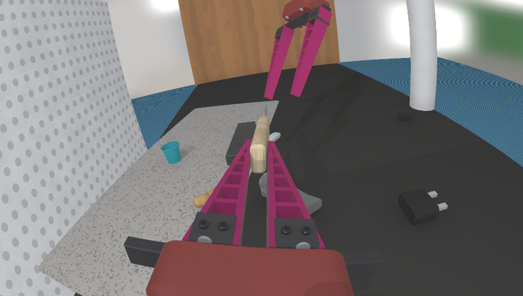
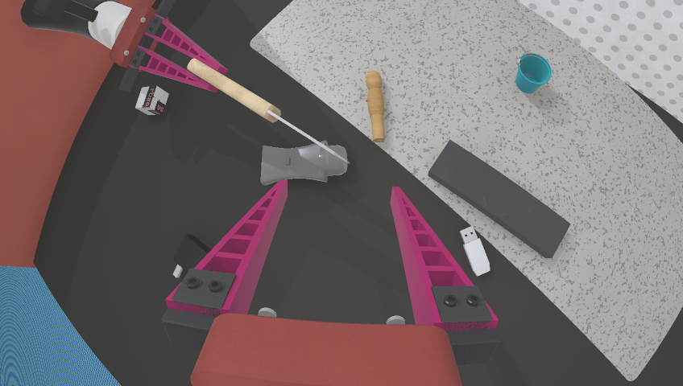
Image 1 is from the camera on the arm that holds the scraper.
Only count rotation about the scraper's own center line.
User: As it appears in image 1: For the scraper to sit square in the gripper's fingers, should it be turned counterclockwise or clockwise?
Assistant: clockwise
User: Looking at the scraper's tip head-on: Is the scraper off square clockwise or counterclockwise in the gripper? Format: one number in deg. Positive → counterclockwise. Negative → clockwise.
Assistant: -4.7
